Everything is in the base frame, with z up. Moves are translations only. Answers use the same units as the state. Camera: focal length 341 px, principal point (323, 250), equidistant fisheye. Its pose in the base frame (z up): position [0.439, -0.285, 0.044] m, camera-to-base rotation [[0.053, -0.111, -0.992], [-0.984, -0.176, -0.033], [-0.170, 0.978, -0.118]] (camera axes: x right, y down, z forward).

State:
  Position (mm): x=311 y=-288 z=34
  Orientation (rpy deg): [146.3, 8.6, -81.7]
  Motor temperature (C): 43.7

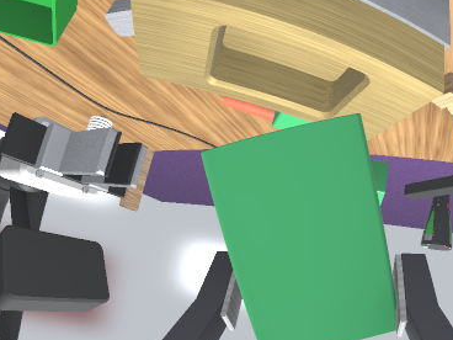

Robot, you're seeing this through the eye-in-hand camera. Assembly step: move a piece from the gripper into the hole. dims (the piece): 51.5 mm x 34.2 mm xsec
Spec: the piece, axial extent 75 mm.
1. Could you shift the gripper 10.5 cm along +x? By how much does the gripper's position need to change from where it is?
x=105 y=0 z=0

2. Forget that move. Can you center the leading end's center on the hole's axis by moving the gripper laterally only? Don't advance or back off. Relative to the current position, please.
x=-1 y=6 z=0
